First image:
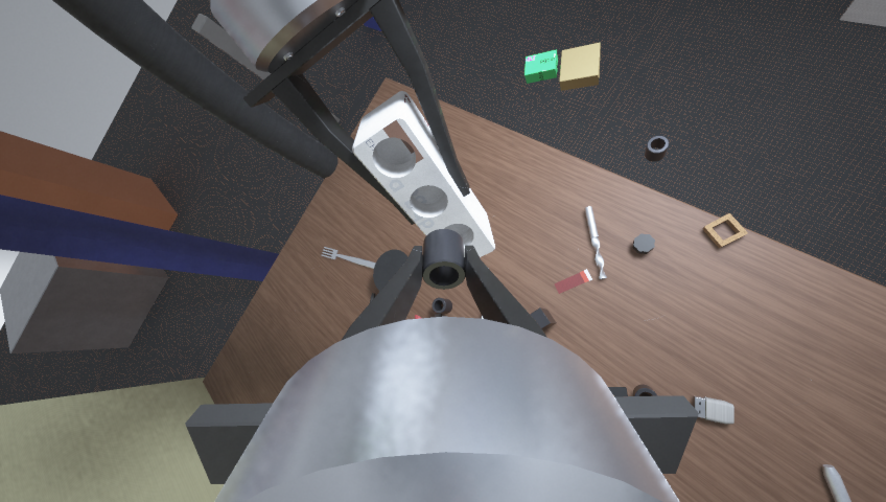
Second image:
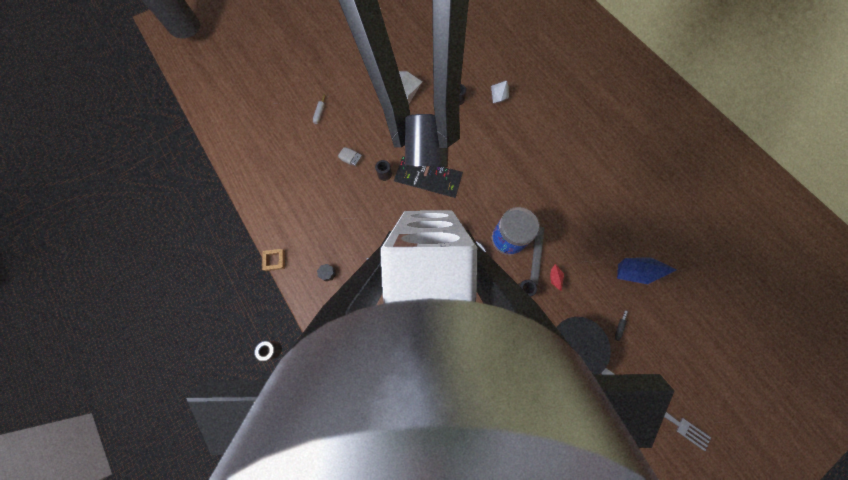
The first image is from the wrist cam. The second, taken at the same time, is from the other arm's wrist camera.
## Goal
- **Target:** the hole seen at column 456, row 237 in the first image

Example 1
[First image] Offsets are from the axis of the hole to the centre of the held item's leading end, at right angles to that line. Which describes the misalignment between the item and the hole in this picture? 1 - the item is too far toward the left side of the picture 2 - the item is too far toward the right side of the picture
1

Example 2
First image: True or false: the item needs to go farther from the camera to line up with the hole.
True

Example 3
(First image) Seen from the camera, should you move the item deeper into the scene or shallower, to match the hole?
Deeper

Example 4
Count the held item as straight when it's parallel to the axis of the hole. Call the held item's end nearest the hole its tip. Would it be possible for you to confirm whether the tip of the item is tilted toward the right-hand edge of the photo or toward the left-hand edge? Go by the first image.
It is tilted toward the right-hand edge.
